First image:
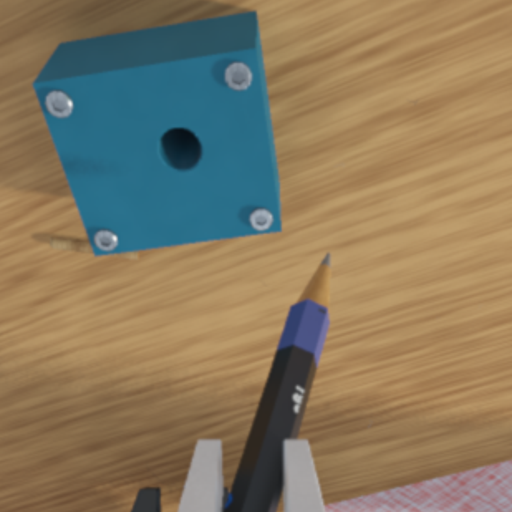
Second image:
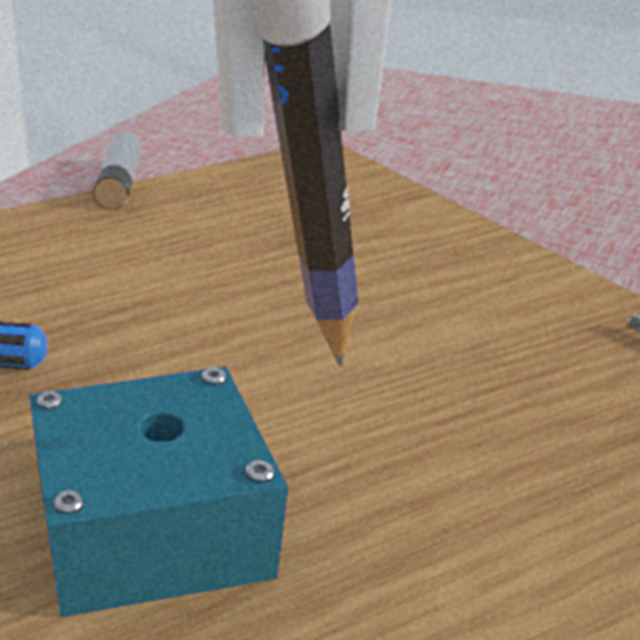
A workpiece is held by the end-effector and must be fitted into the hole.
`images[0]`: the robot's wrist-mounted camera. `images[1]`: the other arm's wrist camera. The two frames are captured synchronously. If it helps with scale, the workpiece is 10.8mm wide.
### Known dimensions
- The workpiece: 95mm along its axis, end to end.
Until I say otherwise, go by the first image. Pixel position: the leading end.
(328, 254)
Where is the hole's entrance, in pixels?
(180, 149)
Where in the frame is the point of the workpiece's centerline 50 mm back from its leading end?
(282, 406)
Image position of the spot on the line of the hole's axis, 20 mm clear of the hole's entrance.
(173, 182)
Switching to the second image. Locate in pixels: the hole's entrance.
(161, 426)
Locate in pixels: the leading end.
(340, 365)
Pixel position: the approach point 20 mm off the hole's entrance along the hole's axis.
(161, 366)
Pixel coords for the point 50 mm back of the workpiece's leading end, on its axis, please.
(318, 201)
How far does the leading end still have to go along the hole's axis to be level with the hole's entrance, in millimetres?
29.2 mm
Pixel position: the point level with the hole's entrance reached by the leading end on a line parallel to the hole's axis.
(326, 457)
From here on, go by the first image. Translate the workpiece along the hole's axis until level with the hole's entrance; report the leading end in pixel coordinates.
(321, 202)
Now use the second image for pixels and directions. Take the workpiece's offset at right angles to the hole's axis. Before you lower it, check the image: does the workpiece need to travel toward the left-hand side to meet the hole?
Yes
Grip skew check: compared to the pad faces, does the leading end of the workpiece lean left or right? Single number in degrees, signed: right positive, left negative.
+15
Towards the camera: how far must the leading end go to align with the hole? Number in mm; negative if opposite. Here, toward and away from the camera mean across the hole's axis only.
-6.2
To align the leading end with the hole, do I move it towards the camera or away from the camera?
Away
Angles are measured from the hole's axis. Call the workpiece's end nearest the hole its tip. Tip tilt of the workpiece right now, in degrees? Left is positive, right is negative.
-12°
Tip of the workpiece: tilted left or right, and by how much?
Right by 12°
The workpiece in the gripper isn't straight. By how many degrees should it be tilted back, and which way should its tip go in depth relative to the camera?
16°, tip toward the camera
